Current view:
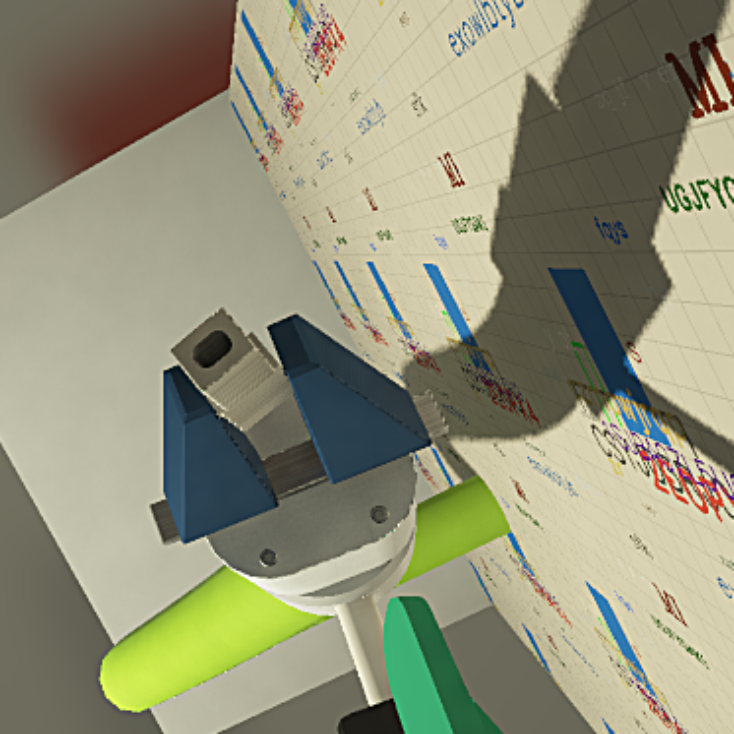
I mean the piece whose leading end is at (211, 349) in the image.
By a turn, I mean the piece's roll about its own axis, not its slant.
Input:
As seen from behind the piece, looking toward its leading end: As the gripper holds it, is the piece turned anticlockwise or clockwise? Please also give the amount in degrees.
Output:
clockwise, 16 degrees

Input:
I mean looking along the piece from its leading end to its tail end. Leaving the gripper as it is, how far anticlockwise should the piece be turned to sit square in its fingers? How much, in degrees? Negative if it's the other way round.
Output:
-16

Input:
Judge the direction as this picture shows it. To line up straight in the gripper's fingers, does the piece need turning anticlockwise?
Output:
no
